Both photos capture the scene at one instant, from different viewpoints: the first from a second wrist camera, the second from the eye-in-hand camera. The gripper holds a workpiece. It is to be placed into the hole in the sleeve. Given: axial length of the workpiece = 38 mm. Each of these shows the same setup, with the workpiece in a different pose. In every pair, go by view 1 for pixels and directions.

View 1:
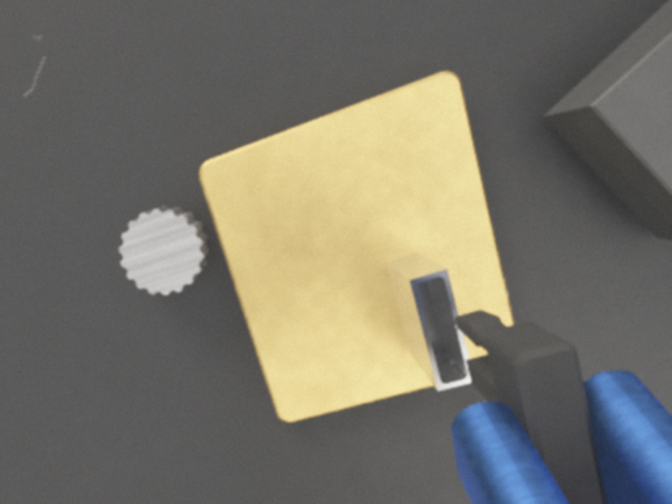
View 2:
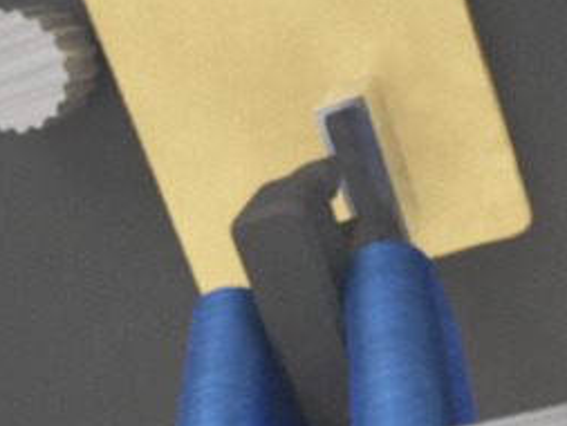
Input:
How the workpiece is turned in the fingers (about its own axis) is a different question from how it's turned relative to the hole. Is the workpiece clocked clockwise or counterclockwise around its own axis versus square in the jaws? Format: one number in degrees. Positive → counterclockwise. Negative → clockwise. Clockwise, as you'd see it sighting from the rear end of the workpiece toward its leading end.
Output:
0

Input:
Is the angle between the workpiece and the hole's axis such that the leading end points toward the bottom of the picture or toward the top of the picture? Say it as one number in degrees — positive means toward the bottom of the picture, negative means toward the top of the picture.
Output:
0

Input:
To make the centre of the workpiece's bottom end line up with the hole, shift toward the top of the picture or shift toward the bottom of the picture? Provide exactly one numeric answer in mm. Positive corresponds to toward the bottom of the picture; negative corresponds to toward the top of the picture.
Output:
0

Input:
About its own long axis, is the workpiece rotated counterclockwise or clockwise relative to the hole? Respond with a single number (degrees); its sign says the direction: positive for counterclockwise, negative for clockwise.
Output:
0
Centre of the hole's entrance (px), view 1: (442, 331)
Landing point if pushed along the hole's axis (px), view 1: (442, 331)

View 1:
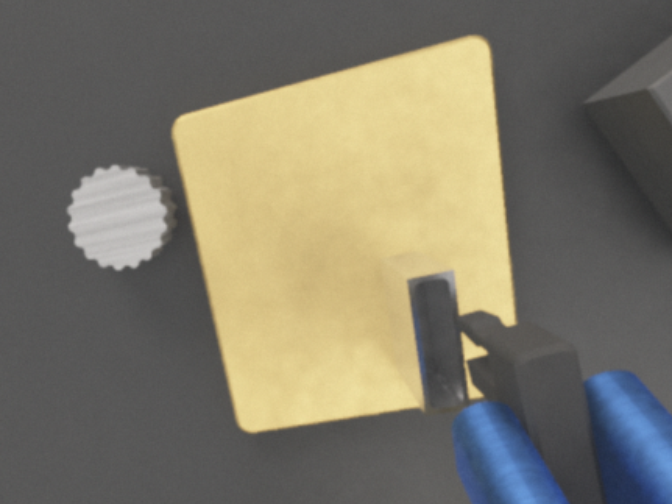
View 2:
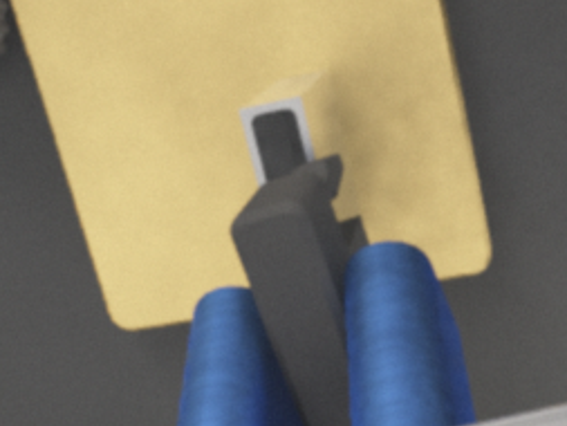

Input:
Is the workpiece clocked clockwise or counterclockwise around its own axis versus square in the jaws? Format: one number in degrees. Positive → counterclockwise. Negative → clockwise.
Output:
0

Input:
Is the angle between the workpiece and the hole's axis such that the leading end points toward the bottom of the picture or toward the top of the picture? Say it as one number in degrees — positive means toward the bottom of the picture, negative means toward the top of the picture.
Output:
0

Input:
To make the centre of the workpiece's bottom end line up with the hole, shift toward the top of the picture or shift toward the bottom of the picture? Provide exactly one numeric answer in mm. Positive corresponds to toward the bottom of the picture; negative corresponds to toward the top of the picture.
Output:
-4

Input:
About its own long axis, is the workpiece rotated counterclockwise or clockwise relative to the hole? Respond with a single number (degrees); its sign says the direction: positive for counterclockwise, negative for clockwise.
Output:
6
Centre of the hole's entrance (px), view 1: (439, 345)
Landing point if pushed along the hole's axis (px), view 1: (478, 364)

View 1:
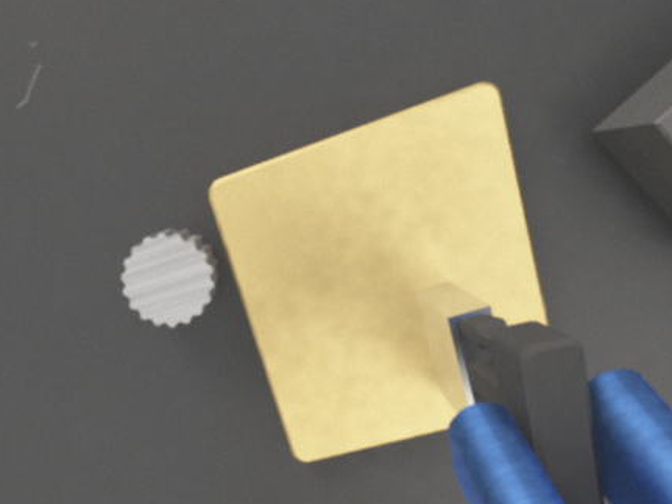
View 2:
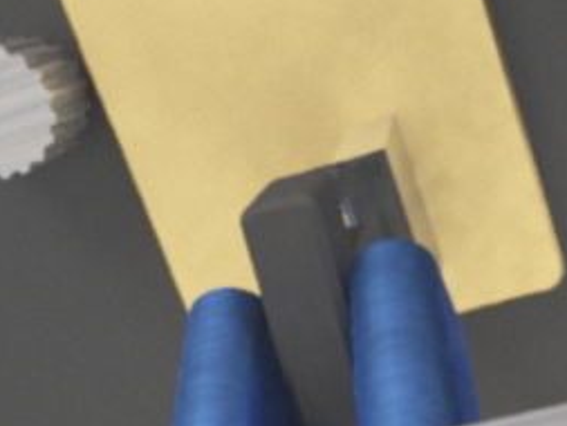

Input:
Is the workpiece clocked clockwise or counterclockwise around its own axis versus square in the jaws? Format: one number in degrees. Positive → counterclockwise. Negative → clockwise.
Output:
-4

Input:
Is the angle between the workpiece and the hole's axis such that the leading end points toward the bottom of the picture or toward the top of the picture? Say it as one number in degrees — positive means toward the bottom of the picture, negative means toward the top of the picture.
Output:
2

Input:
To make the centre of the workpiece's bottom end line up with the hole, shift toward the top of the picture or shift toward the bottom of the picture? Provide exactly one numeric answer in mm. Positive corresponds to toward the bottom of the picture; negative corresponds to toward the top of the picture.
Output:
4

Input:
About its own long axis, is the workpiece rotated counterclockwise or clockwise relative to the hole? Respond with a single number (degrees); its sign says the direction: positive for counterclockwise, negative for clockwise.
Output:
-4
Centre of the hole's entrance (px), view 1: (483, 374)
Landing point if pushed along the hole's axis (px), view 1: (465, 356)
